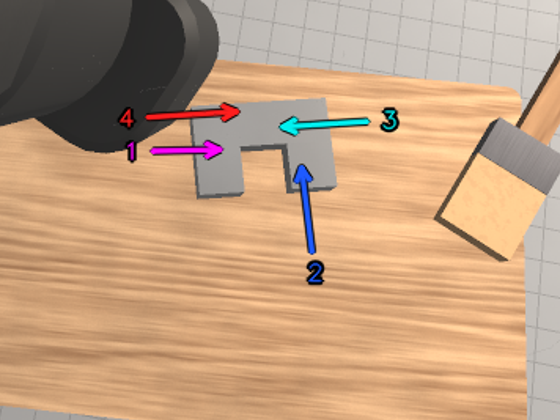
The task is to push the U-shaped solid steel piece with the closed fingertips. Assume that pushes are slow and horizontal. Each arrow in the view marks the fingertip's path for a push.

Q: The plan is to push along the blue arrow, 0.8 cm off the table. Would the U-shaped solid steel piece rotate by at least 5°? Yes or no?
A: Yes
